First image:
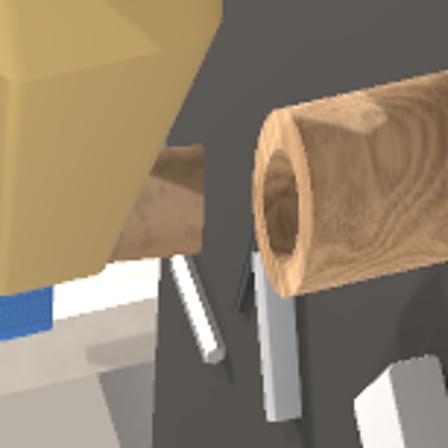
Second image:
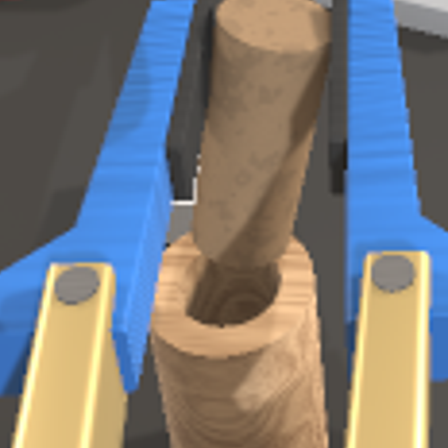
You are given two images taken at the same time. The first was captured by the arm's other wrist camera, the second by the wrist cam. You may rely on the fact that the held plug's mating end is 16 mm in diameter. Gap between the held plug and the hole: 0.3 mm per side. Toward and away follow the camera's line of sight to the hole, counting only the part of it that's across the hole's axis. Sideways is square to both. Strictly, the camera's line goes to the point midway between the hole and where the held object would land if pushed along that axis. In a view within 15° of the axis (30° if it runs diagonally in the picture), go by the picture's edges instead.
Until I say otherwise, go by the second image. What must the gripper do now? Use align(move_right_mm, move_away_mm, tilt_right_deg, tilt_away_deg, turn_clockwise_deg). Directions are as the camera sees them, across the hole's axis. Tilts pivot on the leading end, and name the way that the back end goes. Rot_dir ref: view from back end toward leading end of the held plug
align(-2.8, 2.3, -14, -5, 0)
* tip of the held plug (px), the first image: (201, 200)
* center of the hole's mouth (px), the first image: (280, 208)
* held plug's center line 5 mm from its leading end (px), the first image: (170, 203)
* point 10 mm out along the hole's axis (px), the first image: (221, 221)
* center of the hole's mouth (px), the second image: (229, 283)
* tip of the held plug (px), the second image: (240, 232)
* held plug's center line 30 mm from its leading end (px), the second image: (269, 65)
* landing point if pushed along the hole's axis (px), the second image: (248, 291)
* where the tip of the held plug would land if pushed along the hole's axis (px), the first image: (279, 182)
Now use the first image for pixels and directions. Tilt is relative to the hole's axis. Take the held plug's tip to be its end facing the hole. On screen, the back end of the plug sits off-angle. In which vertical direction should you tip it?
Down
